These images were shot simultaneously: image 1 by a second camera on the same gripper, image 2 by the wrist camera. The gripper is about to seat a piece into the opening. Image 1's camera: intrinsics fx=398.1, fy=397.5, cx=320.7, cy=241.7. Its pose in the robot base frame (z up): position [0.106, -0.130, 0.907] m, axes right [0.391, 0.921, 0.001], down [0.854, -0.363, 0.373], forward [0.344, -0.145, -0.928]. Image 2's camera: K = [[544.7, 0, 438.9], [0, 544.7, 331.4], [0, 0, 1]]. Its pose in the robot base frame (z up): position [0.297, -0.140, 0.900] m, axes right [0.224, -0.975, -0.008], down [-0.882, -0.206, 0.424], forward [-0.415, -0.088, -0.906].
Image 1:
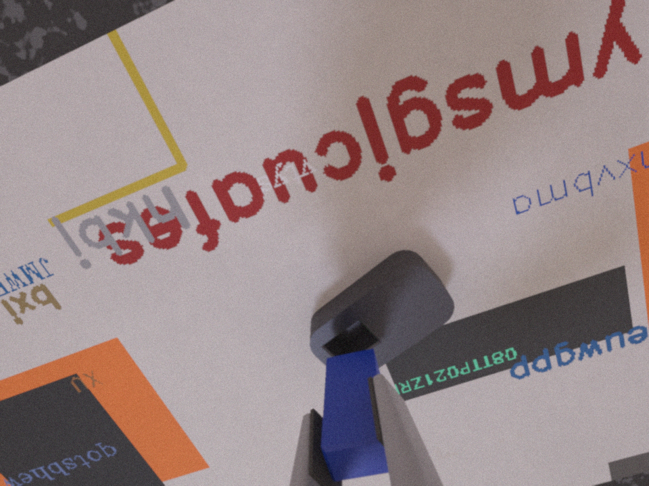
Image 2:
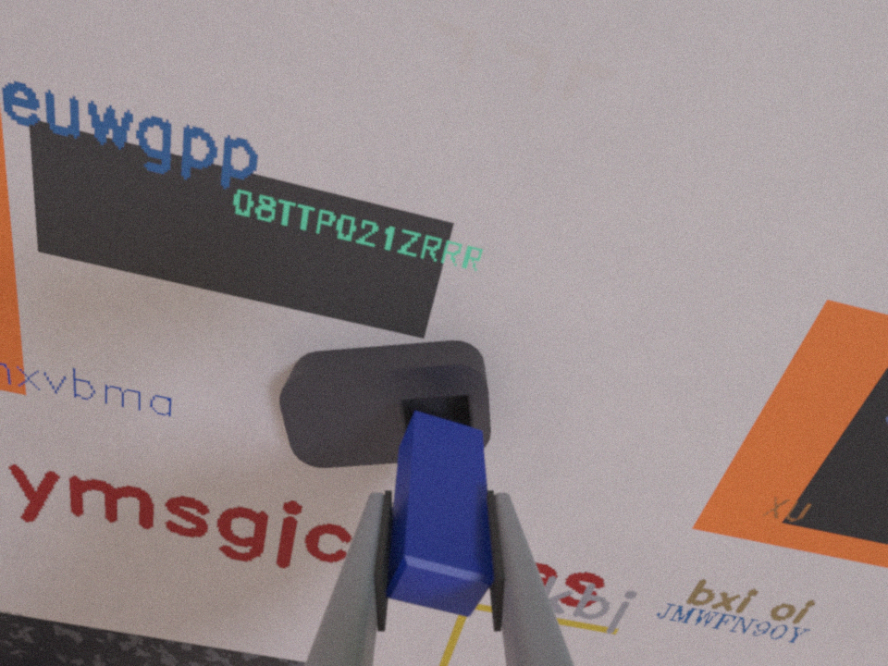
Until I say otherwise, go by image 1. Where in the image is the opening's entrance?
(351, 344)

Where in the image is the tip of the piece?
(353, 365)

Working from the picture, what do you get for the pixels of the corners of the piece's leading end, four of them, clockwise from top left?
(330, 358), (371, 349), (377, 373), (337, 381)

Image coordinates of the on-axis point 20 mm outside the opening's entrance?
(354, 376)

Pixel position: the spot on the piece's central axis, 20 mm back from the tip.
(355, 399)

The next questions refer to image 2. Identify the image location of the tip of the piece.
(440, 436)

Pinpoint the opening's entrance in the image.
(437, 419)

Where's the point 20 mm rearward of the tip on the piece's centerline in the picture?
(439, 490)

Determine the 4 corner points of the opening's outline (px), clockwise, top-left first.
(401, 401), (468, 396), (471, 435), (407, 440)

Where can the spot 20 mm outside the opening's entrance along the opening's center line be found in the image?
(436, 462)

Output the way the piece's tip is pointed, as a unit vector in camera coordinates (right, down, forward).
[0.01, -0.50, 0.87]

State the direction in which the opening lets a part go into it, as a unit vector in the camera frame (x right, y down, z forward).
[0.01, -0.42, 0.91]

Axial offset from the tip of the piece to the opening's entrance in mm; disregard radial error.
11 mm

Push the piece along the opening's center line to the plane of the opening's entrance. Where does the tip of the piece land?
(440, 413)

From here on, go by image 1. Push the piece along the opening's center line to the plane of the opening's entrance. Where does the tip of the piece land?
(351, 348)

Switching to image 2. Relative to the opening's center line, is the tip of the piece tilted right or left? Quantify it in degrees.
0°

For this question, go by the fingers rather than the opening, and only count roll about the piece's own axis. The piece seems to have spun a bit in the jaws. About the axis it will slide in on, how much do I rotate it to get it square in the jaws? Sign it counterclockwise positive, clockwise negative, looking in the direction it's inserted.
20°

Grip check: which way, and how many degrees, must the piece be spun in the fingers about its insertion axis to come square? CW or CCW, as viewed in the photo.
CCW 20°

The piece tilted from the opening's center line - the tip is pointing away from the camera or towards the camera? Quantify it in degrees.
5° towards

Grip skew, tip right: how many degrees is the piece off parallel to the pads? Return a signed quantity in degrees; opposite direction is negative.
0

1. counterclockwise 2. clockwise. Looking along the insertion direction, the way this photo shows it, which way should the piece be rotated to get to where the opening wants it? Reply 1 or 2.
1

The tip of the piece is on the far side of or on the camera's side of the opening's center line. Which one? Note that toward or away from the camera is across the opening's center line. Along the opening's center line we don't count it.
camera's side

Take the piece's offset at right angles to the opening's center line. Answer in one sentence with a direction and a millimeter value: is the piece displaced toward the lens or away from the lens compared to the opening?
It is displaced 2 mm toward the lens.

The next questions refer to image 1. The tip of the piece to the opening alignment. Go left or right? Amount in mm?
0 mm

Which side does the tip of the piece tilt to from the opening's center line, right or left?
right

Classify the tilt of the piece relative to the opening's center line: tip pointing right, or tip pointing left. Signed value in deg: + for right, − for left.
2
